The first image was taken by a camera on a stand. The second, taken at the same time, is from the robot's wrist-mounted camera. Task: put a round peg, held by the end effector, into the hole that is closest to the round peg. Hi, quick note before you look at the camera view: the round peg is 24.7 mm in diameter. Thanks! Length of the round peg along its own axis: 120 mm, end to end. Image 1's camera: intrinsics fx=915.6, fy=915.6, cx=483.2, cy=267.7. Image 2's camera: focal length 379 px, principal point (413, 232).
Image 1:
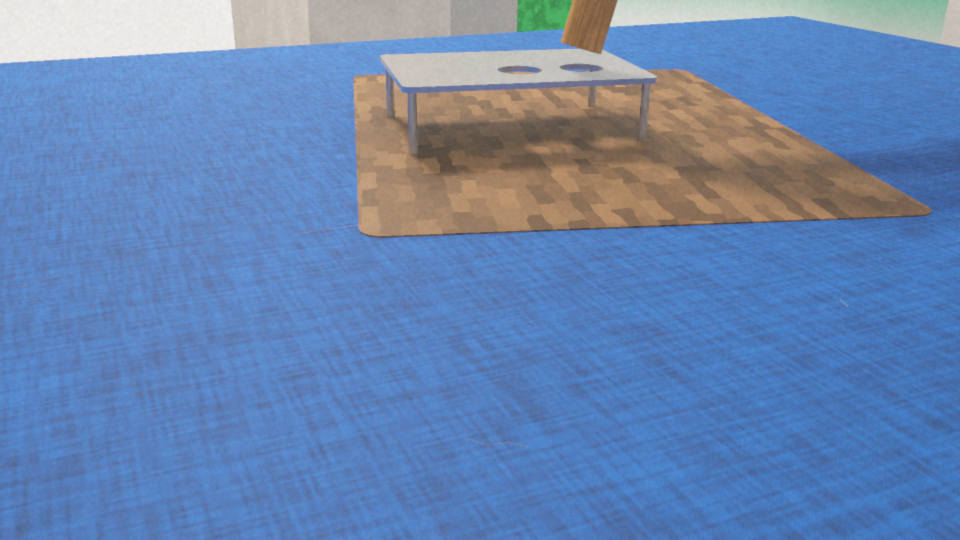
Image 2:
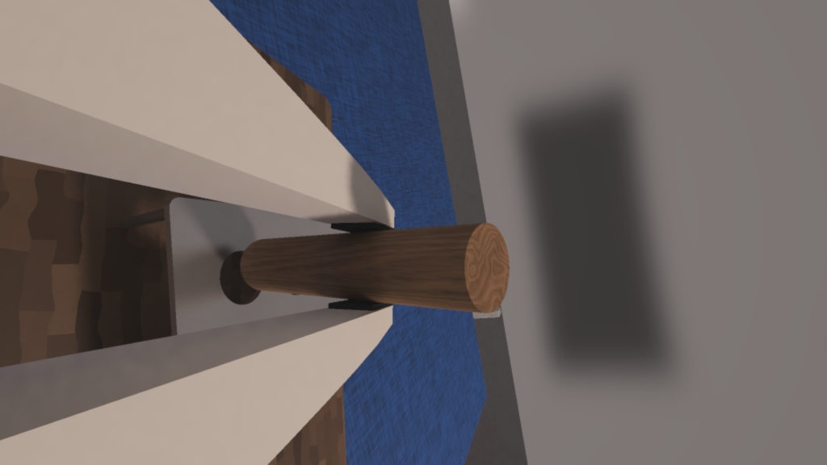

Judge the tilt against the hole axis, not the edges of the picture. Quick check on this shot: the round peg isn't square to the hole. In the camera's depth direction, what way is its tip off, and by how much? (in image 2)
Away from the camera, 17°
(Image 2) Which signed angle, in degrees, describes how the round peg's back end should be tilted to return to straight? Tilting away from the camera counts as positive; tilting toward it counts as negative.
+17°
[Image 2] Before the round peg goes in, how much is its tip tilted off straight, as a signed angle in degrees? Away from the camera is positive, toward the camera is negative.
+17°
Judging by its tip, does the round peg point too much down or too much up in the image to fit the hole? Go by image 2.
up
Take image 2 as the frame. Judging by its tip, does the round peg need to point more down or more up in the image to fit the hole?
down
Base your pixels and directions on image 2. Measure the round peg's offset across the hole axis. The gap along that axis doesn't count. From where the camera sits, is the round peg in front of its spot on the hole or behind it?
behind
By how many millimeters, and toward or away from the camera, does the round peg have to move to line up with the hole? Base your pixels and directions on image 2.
3 mm toward the camera.
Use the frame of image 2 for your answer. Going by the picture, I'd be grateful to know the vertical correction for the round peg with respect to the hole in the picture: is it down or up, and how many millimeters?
Down, 5 mm
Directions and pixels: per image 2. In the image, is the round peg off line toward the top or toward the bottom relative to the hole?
Toward the top
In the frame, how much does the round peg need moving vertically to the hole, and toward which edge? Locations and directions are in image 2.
5 mm, toward the bottom edge
